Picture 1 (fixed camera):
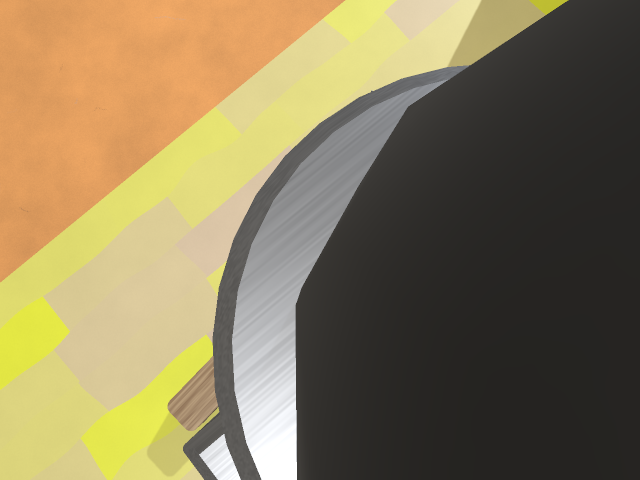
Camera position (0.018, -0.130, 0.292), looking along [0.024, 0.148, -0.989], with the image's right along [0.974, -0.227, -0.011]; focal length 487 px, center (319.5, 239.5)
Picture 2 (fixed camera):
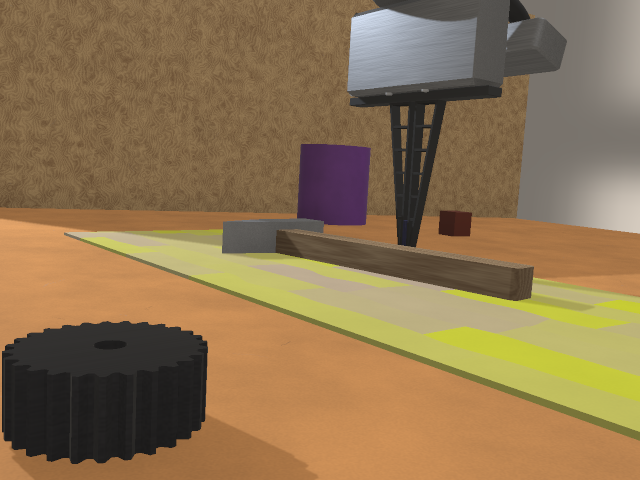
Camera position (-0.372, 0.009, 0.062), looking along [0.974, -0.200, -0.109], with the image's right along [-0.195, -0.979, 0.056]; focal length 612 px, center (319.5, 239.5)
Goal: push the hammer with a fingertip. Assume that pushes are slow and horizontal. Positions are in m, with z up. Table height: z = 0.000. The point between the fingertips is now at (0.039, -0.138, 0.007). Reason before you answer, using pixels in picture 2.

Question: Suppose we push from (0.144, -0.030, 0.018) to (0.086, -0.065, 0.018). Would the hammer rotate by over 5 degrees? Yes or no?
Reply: Center of mass: (291, 237)
Path: (243, 220) to (295, 229)
Looking along the push, its line passes 0.001 m right of the center of mass.
That leaves almost no lever to turn it.
Answer: No
